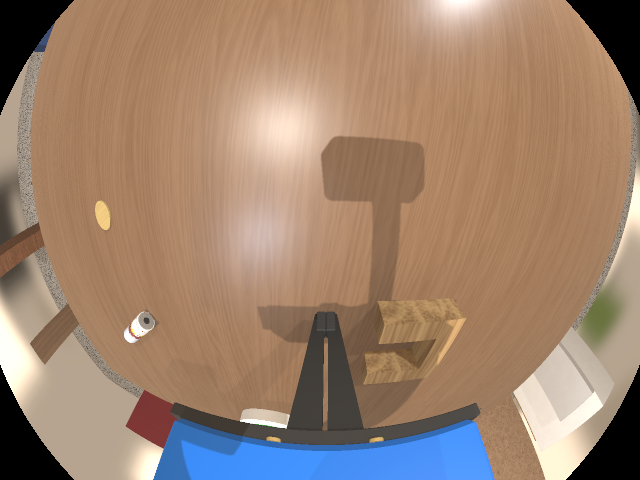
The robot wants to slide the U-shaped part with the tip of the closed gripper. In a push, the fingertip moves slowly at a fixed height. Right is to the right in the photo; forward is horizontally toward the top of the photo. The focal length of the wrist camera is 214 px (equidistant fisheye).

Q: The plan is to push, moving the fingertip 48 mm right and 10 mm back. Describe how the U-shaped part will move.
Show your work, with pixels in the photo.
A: The push goes from (325, 315) to (398, 324).
In the photo, it goes mostly right.
The center of mass is at (414, 345).
The push's line passes above the center of mass.
Pushing right, above the center of mass, turns it clockwise.
Answer: It slides, and turns clockwise by about 15° (seen from above).
